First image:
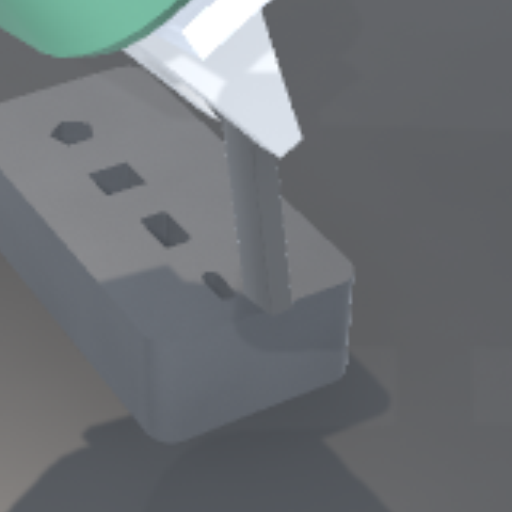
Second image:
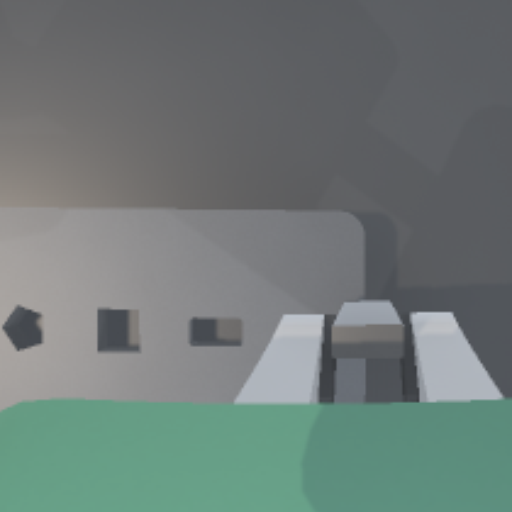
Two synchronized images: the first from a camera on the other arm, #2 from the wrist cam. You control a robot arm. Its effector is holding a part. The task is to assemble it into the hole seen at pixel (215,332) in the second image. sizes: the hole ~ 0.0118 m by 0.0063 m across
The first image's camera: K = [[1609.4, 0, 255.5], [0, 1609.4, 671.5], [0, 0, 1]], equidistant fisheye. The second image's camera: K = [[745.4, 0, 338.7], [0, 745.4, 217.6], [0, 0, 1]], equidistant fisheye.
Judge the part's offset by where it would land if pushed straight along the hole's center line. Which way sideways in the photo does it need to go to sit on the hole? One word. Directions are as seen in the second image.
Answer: left

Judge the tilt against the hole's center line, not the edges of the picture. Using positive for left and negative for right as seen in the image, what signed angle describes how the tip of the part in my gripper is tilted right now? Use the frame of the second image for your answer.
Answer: -10.0°

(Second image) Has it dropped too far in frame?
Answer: No

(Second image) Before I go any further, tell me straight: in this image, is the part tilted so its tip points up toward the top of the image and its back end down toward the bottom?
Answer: Yes

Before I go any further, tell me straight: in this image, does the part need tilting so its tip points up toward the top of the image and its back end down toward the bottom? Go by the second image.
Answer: No

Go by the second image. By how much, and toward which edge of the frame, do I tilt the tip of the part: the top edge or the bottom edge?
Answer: 2.1° toward the bottom edge
